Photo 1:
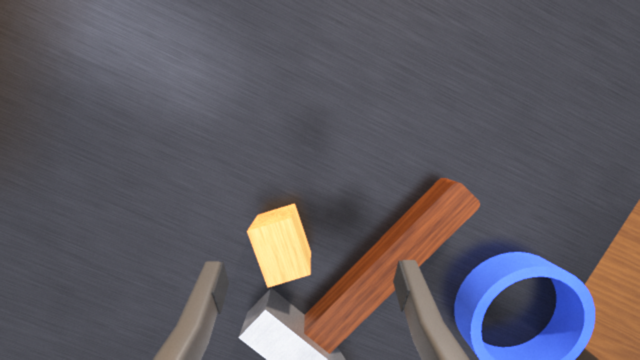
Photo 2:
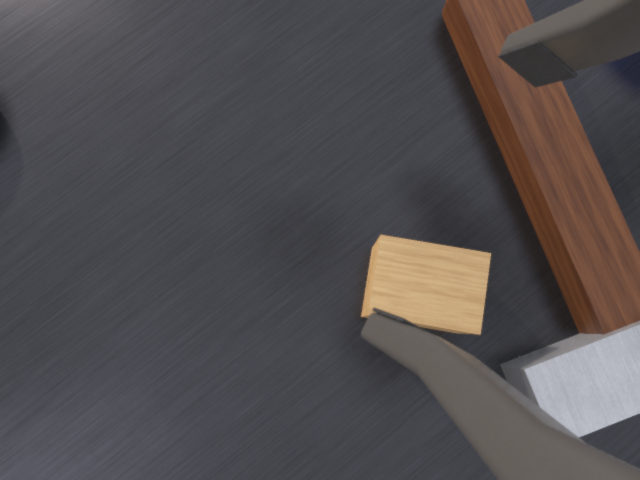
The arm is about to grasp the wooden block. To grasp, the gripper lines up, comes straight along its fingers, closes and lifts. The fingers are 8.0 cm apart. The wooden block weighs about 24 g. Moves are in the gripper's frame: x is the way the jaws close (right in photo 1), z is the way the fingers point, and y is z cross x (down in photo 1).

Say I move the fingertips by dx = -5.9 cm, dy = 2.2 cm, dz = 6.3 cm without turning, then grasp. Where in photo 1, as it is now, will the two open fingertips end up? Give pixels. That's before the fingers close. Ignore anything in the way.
(169, 217) and (285, 217)

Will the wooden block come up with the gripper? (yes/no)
no

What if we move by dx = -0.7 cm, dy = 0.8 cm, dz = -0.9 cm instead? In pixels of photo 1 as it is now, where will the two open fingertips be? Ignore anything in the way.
(210, 301) and (383, 299)

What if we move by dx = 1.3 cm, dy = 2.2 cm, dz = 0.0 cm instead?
(259, 299) and (413, 297)
